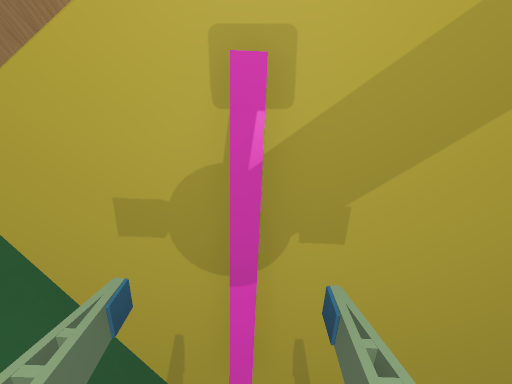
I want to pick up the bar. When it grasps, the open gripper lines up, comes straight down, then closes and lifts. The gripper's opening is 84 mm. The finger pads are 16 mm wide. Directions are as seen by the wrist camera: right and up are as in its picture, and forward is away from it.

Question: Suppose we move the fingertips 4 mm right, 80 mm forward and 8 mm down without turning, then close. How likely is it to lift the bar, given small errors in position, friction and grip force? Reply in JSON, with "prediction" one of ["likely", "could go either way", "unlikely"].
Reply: {"prediction": "could go either way"}

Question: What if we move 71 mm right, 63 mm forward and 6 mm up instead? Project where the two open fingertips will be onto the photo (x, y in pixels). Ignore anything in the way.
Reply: (280, 248) and (404, 252)

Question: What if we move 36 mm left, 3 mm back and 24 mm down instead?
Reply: (43, 351) and (242, 358)
